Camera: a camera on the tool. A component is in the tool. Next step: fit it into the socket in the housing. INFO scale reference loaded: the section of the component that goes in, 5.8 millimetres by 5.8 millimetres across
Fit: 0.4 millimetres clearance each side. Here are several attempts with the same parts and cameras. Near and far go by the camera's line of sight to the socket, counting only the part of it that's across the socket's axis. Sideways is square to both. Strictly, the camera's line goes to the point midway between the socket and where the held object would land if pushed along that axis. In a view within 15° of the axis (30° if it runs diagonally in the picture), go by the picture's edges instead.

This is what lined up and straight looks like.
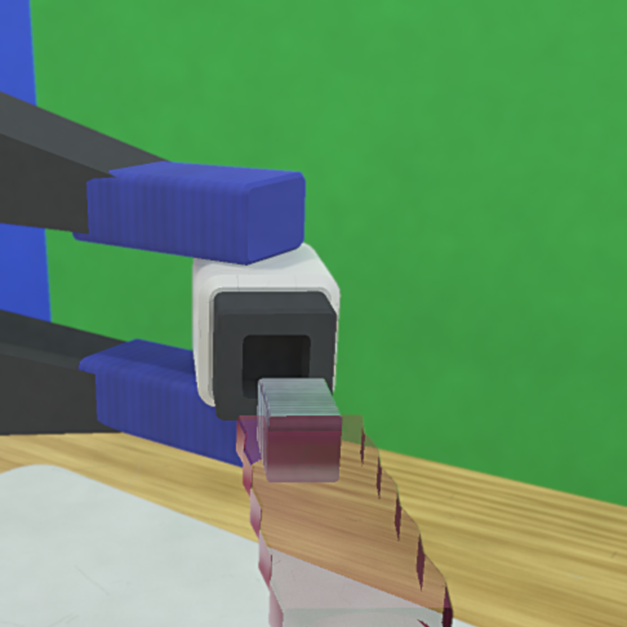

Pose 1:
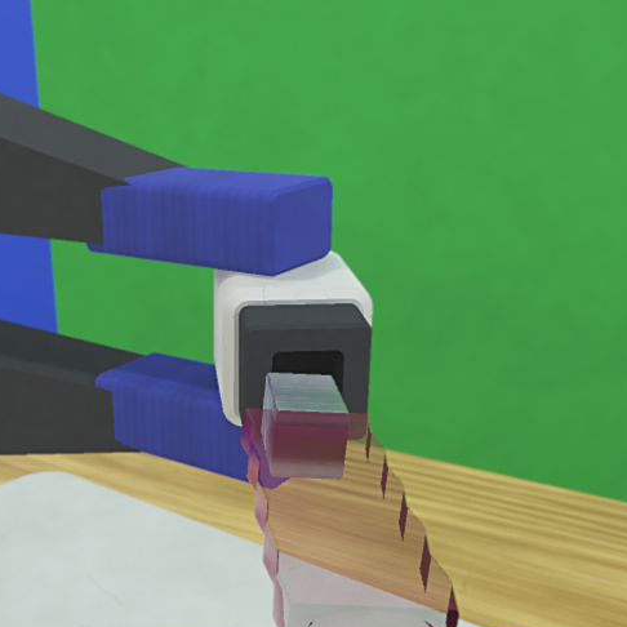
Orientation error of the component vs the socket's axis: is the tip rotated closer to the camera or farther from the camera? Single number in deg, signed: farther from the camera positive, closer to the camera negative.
-0.3
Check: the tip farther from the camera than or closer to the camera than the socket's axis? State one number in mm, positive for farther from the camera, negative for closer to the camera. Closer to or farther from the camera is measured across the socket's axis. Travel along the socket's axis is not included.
-0.7
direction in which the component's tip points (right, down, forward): [0.01, -0.35, 0.94]

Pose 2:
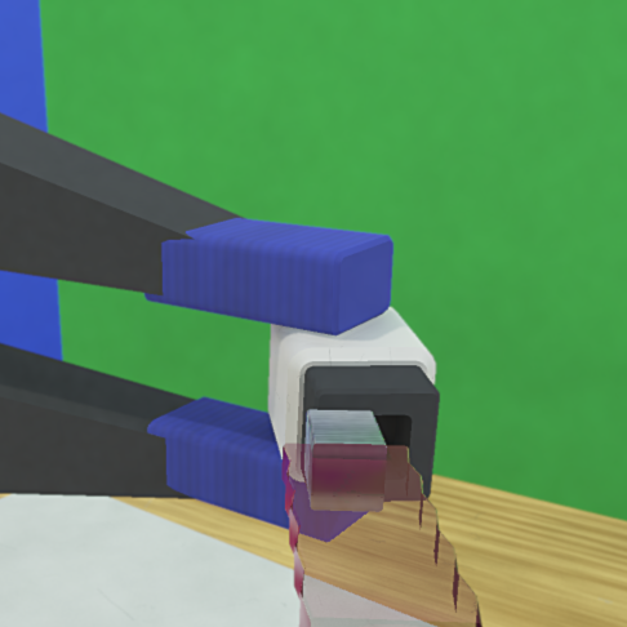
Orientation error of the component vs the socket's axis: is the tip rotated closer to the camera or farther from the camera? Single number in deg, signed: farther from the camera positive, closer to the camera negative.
+5.3
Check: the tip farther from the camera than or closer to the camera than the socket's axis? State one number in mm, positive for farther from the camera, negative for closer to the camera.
-4.3
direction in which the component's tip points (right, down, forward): [0.08, -0.28, 0.96]

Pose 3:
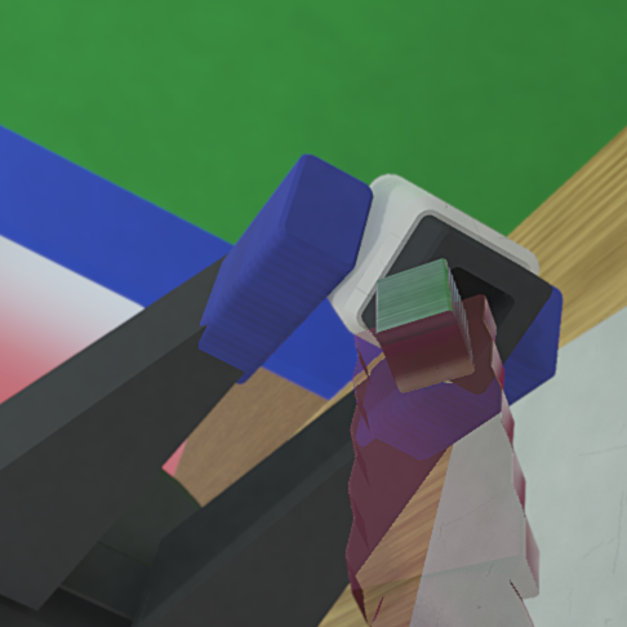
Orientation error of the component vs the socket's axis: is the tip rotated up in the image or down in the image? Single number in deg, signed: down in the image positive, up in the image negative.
-14.3
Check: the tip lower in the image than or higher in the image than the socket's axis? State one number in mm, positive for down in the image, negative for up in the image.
-2.7
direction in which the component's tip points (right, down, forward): [0.18, -0.54, 0.82]

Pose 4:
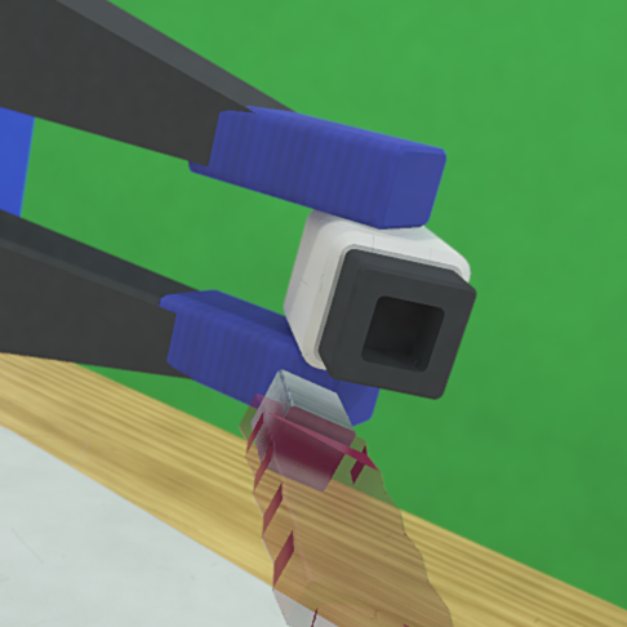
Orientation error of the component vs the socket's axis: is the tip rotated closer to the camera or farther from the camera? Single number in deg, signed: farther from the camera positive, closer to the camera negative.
0.0
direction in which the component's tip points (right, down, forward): [0.00, -0.34, 0.94]

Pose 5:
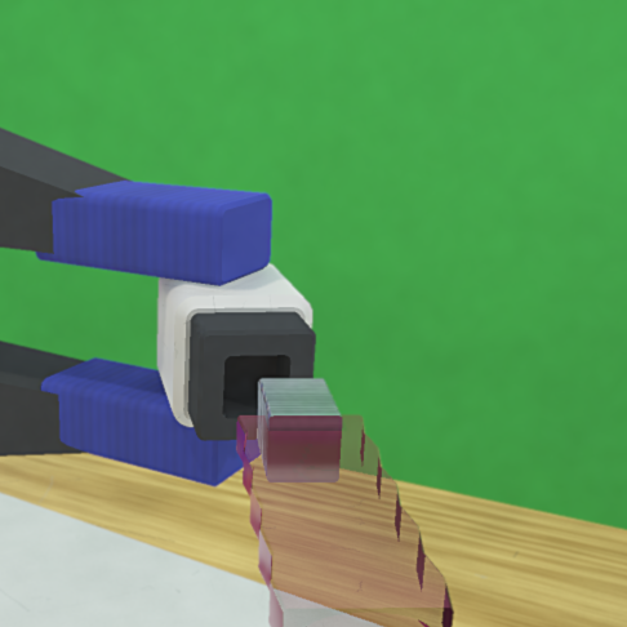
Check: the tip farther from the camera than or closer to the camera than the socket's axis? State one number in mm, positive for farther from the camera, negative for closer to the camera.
-1.5
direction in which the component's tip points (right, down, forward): [0.00, -0.34, 0.94]

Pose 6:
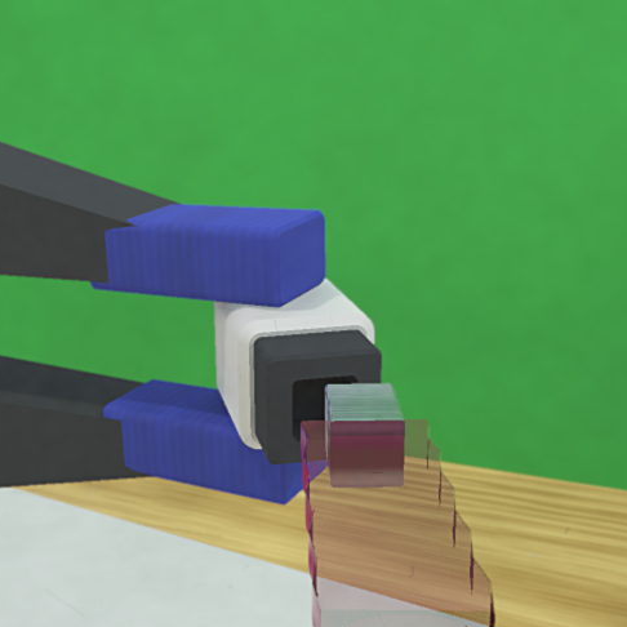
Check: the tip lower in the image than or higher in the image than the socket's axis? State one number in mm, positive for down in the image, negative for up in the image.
-3.9
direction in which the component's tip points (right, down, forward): [0.11, -0.33, 0.94]

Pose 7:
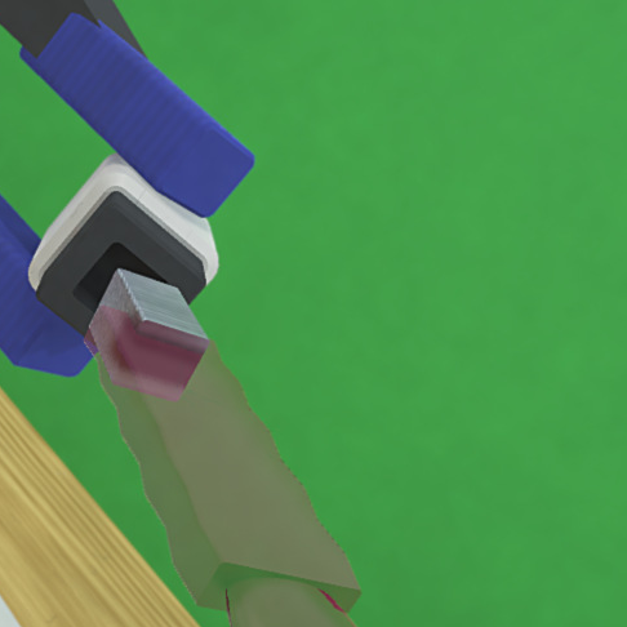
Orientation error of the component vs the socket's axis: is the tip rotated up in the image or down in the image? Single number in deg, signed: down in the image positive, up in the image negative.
-12.4
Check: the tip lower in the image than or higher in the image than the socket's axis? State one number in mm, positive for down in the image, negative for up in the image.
-1.0
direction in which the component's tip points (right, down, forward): [-0.26, -0.53, 0.81]
